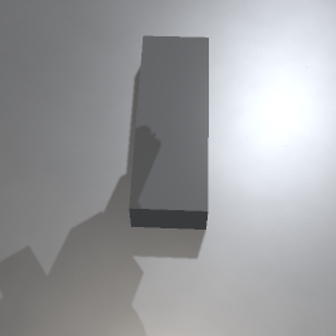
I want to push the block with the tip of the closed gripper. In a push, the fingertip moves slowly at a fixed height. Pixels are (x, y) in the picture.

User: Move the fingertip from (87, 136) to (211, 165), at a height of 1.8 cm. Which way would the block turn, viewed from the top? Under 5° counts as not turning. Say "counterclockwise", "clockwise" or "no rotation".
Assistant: counterclockwise
